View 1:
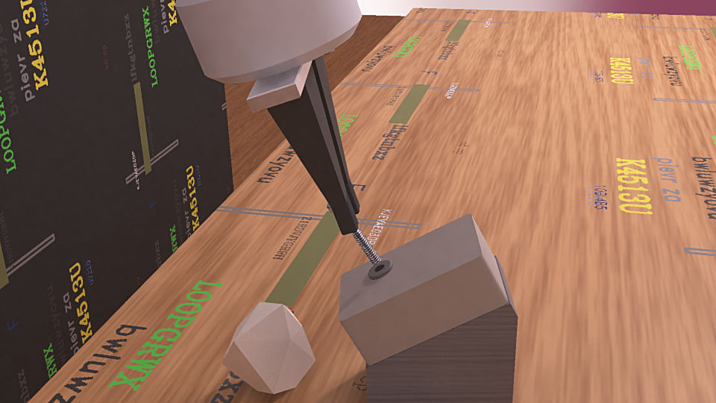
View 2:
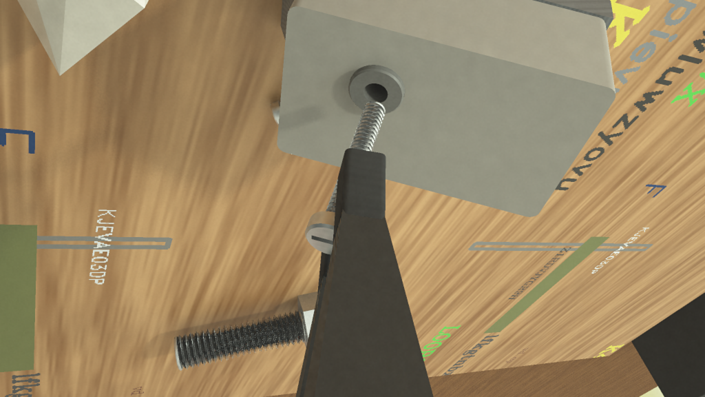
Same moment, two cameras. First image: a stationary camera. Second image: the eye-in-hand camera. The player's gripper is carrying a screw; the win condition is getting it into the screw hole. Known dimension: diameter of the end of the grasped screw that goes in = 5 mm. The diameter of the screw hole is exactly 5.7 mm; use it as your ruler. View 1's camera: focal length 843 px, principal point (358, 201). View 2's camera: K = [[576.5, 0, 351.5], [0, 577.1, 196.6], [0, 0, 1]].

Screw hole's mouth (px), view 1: (379, 268)
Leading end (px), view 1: (376, 261)
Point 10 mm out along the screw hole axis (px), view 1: (369, 251)
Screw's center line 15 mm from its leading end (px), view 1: (360, 238)
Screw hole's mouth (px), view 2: (375, 93)
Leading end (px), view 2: (375, 108)
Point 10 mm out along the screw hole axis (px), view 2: (367, 121)
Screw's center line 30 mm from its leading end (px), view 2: (339, 209)
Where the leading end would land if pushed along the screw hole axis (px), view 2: (378, 97)
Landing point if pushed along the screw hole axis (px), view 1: (380, 268)
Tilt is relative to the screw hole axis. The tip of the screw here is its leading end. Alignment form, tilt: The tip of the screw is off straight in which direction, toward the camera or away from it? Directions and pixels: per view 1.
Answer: The tip is off straight by 1.7° away from the camera.
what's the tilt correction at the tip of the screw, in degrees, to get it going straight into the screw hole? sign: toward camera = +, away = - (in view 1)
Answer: +1.7°
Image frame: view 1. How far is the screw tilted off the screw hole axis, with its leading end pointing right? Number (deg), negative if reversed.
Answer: 3.1
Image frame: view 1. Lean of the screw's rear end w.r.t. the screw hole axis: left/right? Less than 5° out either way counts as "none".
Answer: none
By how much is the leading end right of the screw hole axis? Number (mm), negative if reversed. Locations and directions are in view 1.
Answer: 1
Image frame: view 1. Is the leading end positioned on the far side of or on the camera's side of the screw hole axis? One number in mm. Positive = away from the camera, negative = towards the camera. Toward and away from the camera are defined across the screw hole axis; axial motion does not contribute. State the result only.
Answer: -1
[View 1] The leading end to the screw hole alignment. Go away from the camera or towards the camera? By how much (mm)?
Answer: Away, 1 mm
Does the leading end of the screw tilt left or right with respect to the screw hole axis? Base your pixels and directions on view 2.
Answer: Right
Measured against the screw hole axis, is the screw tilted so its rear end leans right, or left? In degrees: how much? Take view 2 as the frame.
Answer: Left, 2.6°
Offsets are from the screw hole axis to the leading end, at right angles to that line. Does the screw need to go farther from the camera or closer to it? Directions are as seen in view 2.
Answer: Closer to the camera, by 1 mm.
